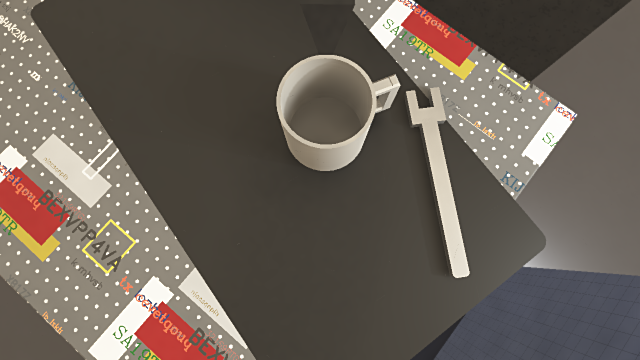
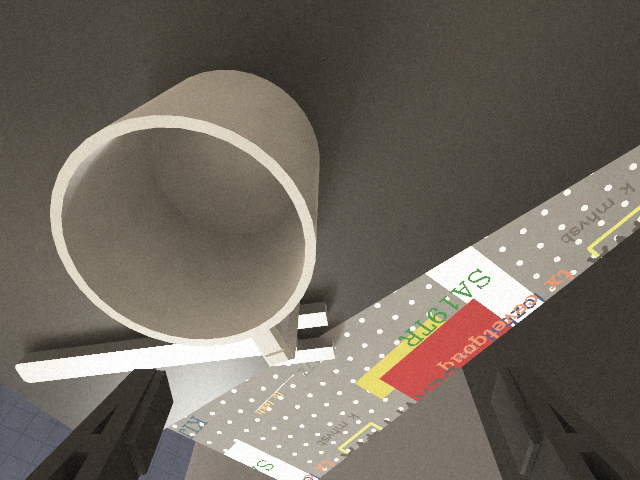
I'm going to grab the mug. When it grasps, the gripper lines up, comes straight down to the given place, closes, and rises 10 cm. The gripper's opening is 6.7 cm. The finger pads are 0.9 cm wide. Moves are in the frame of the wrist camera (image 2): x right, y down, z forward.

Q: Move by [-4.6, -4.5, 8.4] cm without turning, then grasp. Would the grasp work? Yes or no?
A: No

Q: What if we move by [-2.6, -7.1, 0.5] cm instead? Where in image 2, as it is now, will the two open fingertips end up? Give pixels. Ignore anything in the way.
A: [58, 53] and [364, 47]

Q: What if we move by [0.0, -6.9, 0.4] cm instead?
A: [177, 65] and [485, 59]
